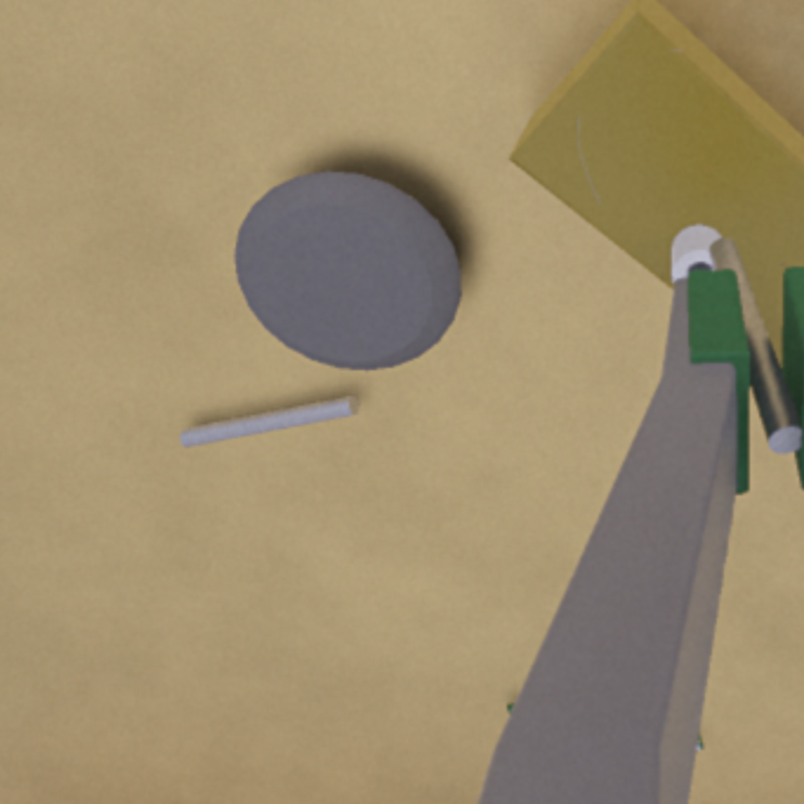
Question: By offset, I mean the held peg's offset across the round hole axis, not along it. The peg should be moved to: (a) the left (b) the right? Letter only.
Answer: a
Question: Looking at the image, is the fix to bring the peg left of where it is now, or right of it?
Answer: The fix is to bring it left.
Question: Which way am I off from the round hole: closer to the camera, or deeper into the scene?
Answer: Closer to the camera.
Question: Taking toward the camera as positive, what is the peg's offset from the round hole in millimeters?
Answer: 8.5 mm
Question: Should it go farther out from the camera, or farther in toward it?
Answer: Farther out from the camera, 8.5 mm.
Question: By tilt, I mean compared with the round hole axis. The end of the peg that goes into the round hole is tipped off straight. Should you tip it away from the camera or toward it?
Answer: away
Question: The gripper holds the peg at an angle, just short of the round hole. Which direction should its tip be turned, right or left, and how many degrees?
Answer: Right, 7 degrees
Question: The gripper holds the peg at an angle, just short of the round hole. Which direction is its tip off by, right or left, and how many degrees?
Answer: Left, 7 degrees
